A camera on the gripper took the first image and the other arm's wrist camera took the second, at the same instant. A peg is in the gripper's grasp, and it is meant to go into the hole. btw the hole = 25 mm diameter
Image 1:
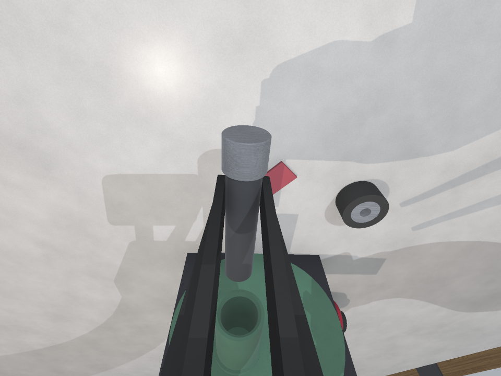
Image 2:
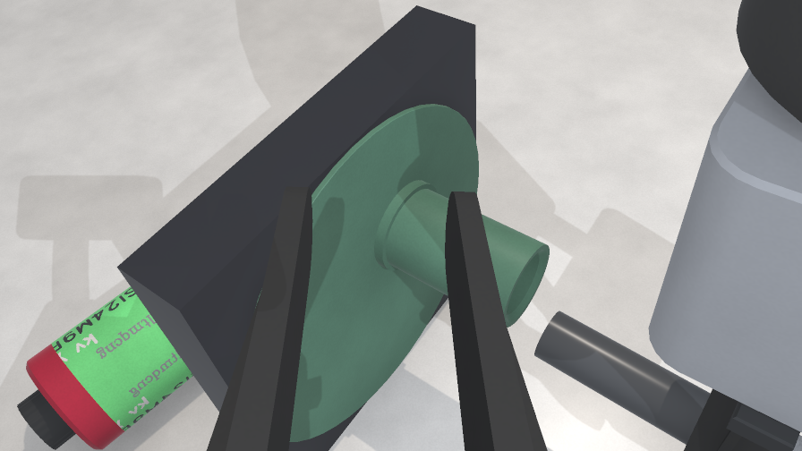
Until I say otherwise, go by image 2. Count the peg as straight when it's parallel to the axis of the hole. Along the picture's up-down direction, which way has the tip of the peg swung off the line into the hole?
Upward
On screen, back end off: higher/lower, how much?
Lower, 2°
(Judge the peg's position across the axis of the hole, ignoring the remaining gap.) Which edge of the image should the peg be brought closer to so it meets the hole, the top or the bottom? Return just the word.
top
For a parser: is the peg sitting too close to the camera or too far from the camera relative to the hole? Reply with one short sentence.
It is too far from the camera.
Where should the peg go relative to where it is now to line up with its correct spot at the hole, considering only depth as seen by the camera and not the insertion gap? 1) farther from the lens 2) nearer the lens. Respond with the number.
2
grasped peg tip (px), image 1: (238, 269)
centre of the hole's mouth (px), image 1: (239, 313)
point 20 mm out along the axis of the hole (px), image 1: (240, 297)
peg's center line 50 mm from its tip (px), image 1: (241, 217)
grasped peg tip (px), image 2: (547, 333)
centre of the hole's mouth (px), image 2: (527, 286)
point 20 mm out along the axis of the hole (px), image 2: (578, 312)
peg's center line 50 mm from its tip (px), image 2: (674, 405)
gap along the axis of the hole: 10 mm
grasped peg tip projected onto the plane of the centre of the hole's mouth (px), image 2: (525, 321)
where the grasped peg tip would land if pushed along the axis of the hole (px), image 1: (238, 277)
